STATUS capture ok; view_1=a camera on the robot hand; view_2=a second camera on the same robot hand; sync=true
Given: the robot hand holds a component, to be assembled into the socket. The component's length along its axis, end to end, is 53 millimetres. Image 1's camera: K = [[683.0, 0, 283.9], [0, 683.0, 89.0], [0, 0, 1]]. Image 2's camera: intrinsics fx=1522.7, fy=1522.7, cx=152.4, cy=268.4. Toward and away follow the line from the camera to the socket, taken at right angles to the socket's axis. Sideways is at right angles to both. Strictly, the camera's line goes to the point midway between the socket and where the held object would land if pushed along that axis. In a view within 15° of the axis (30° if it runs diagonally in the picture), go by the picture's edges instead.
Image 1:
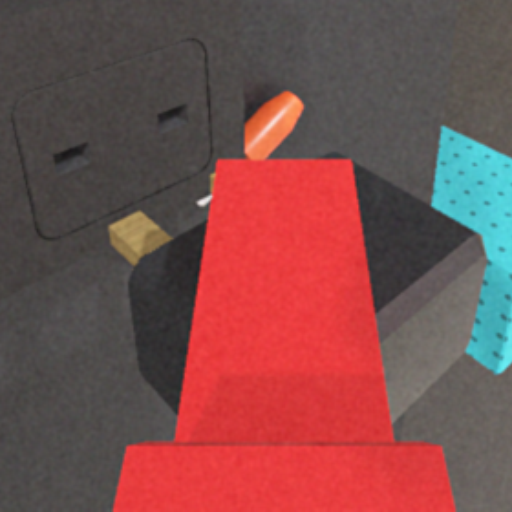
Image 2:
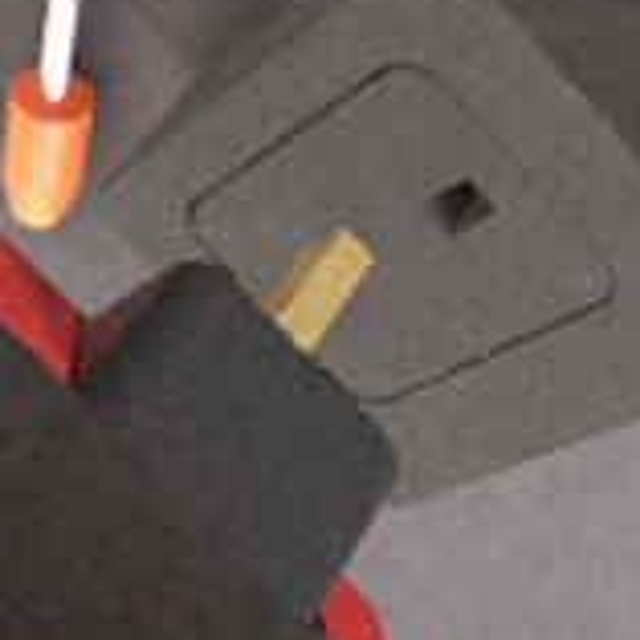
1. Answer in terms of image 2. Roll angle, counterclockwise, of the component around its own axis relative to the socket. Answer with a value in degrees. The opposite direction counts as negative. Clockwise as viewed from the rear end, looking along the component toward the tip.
0
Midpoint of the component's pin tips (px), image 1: (175, 199)
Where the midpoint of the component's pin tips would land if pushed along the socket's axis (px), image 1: (135, 166)

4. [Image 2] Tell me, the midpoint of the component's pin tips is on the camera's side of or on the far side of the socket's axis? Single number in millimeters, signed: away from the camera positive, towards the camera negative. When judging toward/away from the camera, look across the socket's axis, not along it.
-1.2

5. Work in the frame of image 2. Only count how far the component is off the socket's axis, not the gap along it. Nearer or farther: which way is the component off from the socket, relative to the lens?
Nearer
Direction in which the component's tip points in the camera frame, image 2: [0.51, -0.61, 0.61]
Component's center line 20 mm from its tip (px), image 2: (169, 427)
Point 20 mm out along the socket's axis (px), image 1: (183, 183)
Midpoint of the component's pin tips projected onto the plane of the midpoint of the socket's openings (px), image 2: (330, 205)

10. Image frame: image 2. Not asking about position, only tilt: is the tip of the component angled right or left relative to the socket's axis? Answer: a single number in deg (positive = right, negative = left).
2

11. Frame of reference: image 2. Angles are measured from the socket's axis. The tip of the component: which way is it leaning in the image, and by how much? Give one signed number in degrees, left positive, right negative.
-2°

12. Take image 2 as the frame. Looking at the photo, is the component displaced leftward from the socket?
Yes
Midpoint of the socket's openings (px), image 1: (125, 137)
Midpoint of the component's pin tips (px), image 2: (271, 291)
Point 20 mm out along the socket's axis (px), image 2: (306, 375)
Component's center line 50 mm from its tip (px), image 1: (382, 364)
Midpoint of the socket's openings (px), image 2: (385, 250)
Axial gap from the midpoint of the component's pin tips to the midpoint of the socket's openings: 14.5 mm
